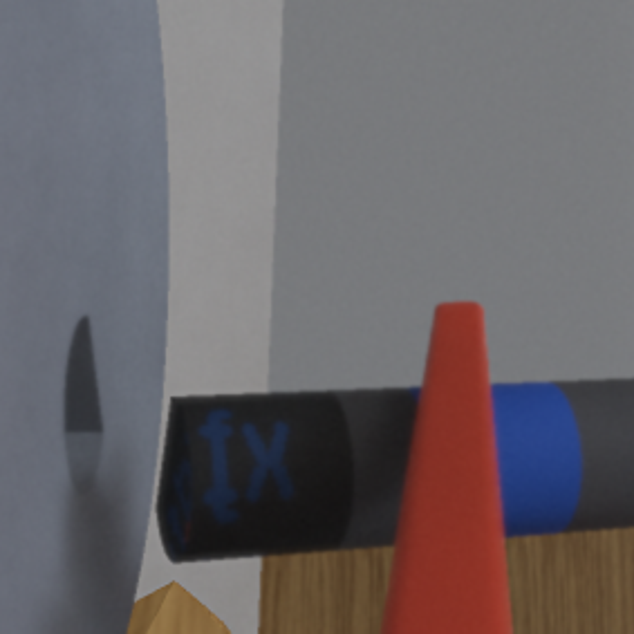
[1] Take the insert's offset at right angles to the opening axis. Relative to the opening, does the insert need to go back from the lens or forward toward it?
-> Back from the lens, 4 mm.
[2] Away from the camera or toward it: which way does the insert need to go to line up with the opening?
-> away
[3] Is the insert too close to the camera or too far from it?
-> Too close
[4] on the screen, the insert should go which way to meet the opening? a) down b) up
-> b
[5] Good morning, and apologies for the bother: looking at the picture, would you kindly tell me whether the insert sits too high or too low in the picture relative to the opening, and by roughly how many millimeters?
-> Too low, by 6 mm
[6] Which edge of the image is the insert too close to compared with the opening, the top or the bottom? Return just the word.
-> bottom
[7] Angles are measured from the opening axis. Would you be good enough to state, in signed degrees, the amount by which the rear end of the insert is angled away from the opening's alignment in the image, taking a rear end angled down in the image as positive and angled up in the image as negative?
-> -2°
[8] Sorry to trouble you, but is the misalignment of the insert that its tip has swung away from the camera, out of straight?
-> No
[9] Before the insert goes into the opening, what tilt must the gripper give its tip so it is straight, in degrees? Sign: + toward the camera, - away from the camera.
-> -24°
